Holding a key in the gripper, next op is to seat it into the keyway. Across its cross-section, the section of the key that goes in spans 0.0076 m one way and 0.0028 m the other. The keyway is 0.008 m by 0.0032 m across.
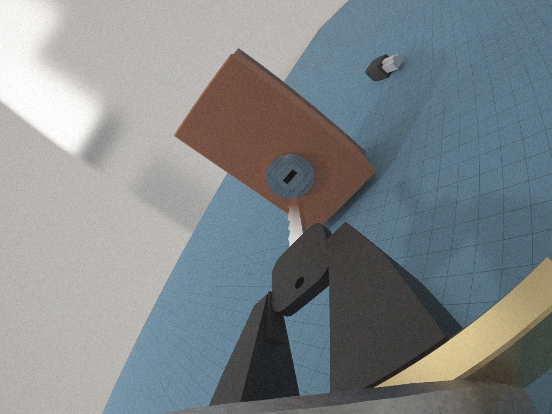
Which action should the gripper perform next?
It's lined up and straight, so slide it straight in.
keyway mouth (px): (290, 176)
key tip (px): (293, 201)
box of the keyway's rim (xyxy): [282, 169, 297, 184]
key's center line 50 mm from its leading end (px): (303, 281)
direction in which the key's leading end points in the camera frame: [-0.01, -0.49, 0.87]
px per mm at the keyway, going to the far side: 1.8
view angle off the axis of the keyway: 24 degrees
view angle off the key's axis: 29 degrees
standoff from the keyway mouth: 0.0260 m
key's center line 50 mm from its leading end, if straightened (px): (302, 281)
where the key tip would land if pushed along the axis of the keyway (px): (289, 176)
